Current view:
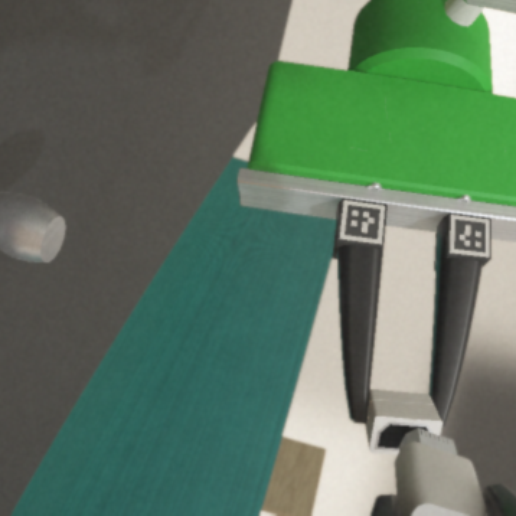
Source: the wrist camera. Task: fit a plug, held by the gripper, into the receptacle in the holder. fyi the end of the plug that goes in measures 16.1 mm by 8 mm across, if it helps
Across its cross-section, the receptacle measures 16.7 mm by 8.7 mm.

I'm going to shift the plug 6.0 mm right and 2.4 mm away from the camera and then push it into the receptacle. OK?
Not yet. That move goes the wrong way. Swing the plug's back end 4.7° right, pivoting on its tip. Roll it 15.0° counterclockwise, as seen from its back end. Move the plug 6.0 mm left and 2.4 mm away from the camera. Then slide it straight in.
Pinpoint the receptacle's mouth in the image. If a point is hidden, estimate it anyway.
x=405, y=437
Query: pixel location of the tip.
x=429, y=444
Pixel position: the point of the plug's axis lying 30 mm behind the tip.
x=440, y=500
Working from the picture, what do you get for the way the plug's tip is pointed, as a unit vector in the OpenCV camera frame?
[0.05, 0.00, 1.00]
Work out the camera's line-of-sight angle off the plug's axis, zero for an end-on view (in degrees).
29.2°
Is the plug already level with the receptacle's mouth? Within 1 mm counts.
no
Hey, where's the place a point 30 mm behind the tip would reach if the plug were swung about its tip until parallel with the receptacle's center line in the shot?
x=450, y=498
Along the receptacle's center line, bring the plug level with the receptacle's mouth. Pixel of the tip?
x=421, y=424
